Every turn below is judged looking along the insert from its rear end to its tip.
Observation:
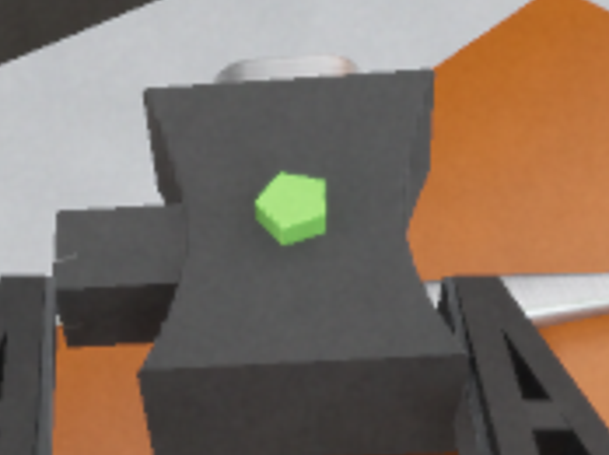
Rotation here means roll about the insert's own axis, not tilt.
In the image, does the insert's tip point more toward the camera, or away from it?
away
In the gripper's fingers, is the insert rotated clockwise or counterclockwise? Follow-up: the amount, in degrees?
counterclockwise, 7°
